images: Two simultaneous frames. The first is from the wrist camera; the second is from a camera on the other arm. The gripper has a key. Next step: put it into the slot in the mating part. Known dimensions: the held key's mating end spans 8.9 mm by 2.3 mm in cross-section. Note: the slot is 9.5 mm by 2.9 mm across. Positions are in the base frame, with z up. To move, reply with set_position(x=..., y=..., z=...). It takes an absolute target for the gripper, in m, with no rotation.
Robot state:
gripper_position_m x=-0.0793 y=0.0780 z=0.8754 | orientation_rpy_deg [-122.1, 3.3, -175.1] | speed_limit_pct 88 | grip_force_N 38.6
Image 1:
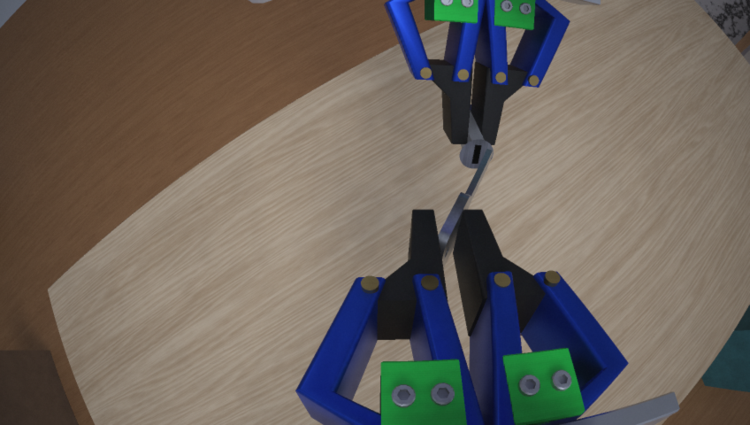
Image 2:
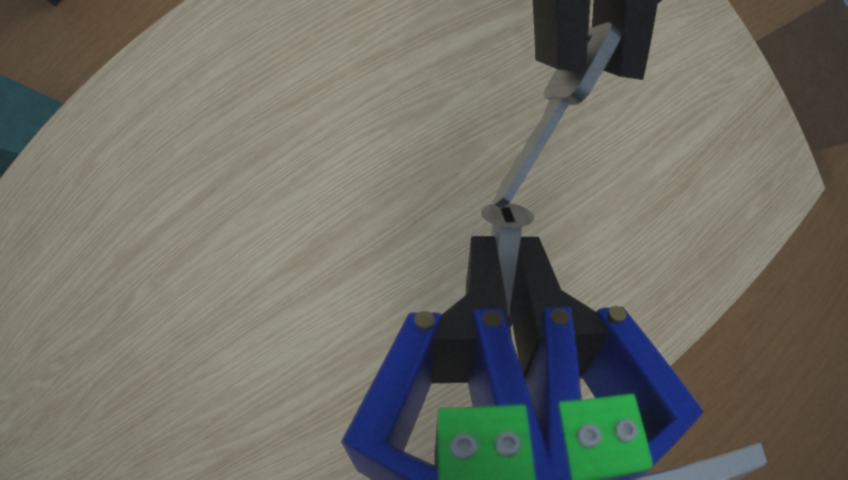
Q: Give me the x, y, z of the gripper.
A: x=-0.0793 y=0.0780 z=0.8754
